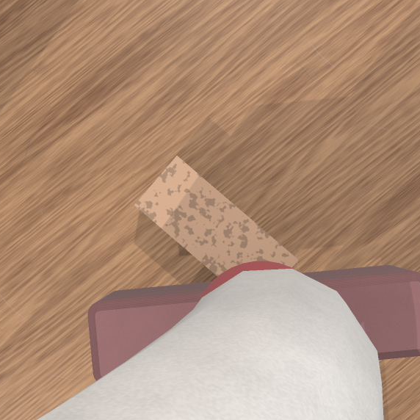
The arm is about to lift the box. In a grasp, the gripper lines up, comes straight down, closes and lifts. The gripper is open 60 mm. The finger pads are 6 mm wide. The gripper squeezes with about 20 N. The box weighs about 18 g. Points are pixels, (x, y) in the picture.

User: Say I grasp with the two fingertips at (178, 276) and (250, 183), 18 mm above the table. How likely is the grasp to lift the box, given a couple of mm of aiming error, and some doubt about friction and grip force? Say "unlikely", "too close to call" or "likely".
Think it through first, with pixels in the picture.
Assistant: Way in: clear.
The fingers overlap it by 9 mm from their tips.
Width at the pads: 32 mm
Once gripped, the pads press on it head-on.
Weight: about 18 g
Center of mass: (216, 232), 2 mm horizontally from the middle of where it's gripped
The pads can hold that.
Answer: likely
